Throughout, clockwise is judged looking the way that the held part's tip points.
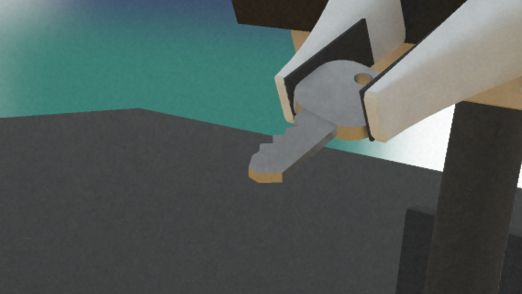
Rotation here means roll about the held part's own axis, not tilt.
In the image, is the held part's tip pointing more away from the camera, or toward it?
toward
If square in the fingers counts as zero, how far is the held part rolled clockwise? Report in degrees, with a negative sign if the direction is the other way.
-19
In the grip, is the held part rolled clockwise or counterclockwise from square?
counterclockwise
